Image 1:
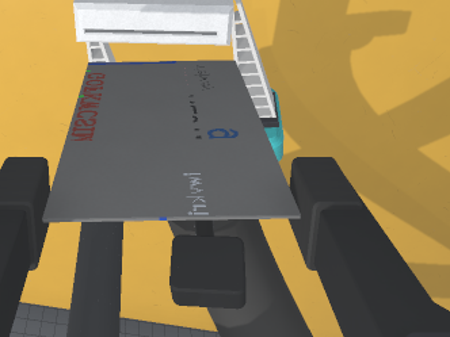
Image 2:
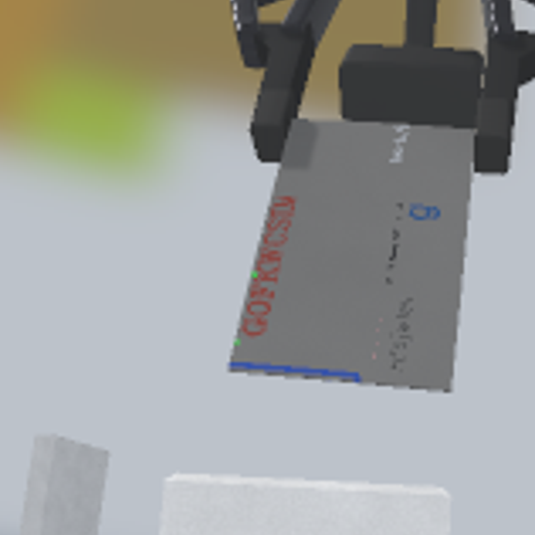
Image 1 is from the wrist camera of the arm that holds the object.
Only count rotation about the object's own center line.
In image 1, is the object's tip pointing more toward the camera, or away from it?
Away
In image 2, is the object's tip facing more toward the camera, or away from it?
Toward
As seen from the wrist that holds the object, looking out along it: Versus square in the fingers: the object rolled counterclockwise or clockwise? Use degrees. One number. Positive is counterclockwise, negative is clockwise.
1
